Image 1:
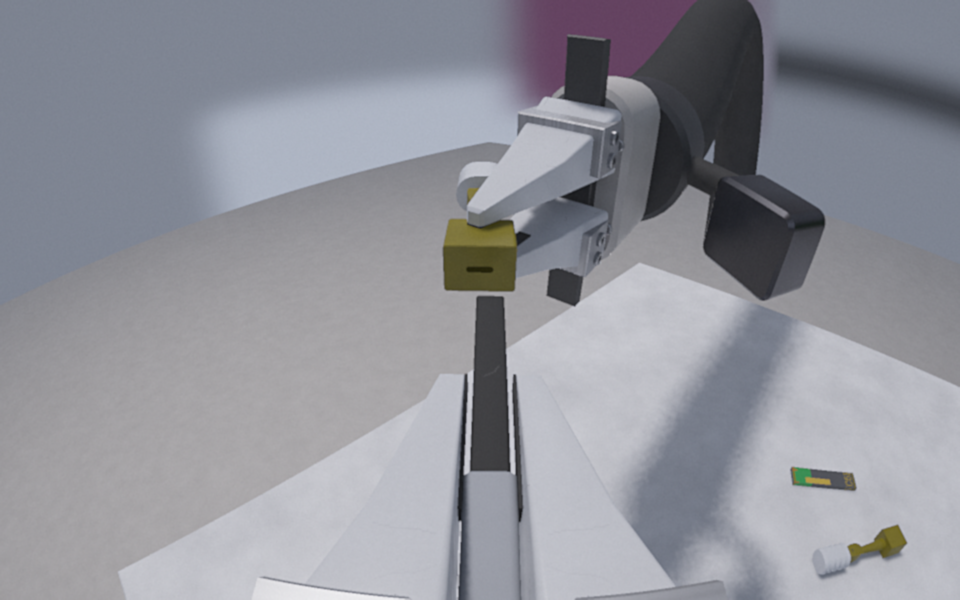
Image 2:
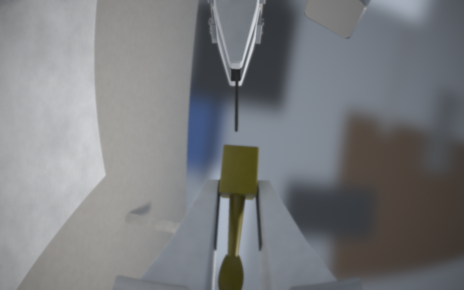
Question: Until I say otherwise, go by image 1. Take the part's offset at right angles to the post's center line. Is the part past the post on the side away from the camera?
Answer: No

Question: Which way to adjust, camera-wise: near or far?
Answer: Far.

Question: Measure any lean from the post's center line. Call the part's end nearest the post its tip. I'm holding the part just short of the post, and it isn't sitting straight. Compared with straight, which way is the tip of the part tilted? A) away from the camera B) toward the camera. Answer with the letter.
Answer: B

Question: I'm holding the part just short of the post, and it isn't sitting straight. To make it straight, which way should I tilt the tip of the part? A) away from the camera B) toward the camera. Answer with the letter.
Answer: A

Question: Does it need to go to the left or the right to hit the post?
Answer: right

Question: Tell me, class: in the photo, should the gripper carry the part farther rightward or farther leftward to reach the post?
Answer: It should carry it farther rightward.
